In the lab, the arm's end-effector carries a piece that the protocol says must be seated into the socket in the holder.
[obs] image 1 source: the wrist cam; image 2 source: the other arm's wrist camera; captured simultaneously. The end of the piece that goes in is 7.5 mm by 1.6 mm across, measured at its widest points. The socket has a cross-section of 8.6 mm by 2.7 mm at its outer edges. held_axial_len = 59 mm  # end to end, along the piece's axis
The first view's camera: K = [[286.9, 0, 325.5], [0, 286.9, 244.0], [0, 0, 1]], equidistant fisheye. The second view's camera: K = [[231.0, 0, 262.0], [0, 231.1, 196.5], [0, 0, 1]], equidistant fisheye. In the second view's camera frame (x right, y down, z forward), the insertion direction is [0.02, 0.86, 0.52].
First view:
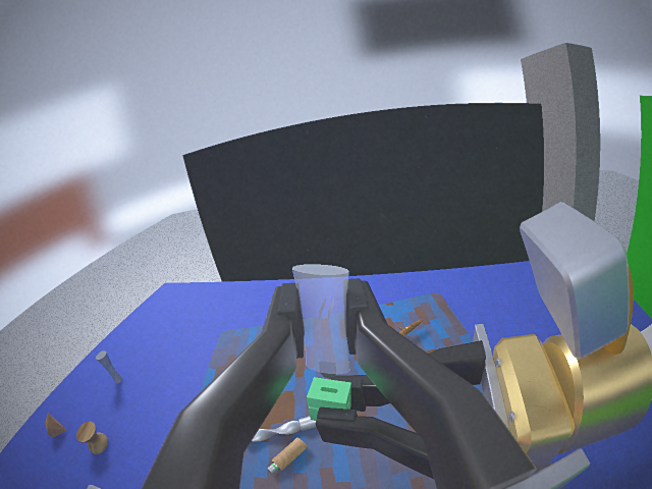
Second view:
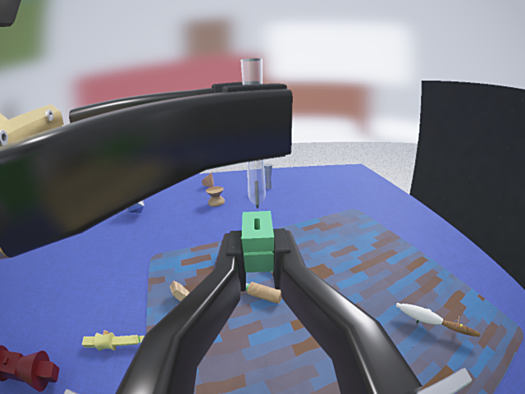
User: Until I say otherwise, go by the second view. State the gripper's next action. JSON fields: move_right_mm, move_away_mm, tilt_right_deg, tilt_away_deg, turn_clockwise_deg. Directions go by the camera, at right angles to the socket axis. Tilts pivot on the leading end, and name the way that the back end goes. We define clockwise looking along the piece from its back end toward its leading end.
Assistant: {"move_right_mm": -0.5, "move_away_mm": 0.0, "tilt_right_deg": 0, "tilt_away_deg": 0, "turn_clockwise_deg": 0}
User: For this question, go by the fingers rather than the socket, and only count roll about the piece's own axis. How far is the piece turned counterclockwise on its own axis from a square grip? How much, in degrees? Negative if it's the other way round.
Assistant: -17
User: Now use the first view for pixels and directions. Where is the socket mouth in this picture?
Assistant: [329, 390]
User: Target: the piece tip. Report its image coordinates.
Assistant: [328, 377]
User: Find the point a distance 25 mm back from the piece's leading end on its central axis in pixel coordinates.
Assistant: [325, 339]
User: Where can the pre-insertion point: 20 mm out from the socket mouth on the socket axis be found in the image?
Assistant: [327, 363]
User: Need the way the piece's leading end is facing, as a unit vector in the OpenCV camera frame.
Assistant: [0.06, 0.91, 0.40]
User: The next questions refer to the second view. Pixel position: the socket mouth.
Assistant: [257, 223]
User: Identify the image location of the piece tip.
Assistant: [257, 205]
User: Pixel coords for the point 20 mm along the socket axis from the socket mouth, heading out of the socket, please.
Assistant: [255, 184]
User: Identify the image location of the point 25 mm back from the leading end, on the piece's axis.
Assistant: [255, 150]
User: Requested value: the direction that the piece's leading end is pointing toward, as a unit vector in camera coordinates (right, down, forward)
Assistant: [0.03, 0.86, 0.51]
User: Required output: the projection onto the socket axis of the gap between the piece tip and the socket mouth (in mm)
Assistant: 9.7
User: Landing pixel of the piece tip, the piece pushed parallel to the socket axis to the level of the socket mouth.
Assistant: [258, 223]
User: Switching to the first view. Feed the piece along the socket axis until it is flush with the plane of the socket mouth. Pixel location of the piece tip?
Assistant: [329, 389]
